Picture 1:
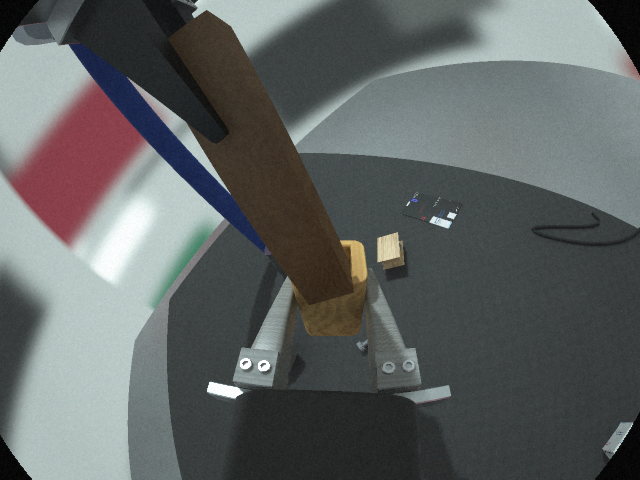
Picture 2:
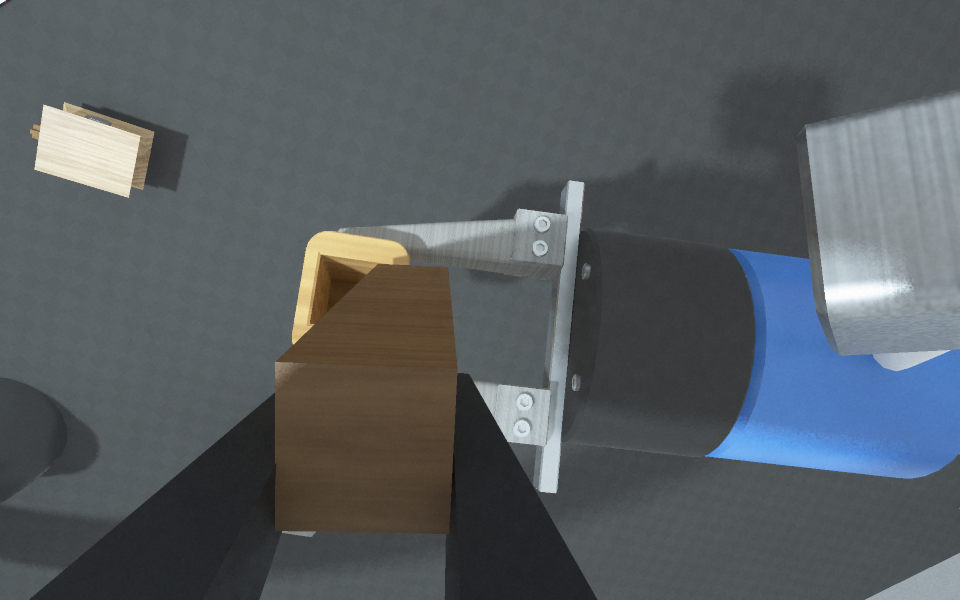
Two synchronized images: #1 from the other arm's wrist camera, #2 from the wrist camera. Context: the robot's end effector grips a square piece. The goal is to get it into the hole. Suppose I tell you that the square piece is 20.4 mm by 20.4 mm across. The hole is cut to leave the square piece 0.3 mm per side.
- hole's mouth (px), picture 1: (331, 259)
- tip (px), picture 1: (329, 281)
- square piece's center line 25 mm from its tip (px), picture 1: (306, 240)
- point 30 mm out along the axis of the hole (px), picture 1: (327, 212)
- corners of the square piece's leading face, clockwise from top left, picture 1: (309, 272), (348, 259), (354, 292), (309, 305)
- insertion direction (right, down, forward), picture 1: [0.11, 0.73, 0.68]
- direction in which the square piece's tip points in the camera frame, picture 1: [0.40, 0.73, 0.56]
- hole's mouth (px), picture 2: (351, 293)
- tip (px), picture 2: (411, 299)
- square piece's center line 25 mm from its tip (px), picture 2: (407, 315)
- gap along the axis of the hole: 5 mm
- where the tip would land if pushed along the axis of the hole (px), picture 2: (410, 302)
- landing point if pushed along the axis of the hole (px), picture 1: (330, 288)
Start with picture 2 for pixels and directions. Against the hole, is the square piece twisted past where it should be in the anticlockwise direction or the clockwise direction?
anticlockwise
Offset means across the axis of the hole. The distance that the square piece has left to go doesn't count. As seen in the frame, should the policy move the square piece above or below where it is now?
Above
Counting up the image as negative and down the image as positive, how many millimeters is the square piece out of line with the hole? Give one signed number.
+2 mm
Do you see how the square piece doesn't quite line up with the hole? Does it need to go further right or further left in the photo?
It needs to go further left.
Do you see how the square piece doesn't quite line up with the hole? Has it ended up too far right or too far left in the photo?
It's ended up too far right.
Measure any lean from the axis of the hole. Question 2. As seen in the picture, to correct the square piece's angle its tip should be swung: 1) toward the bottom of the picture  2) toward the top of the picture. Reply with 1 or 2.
1
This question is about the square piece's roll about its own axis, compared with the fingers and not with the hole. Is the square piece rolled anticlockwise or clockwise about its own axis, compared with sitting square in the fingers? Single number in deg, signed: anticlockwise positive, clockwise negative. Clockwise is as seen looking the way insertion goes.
+2.6
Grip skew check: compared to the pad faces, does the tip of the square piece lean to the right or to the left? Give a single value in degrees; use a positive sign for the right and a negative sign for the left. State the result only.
+0.4
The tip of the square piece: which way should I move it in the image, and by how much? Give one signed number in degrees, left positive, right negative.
6.0°
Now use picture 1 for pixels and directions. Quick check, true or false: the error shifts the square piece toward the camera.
True
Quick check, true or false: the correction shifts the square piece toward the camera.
False
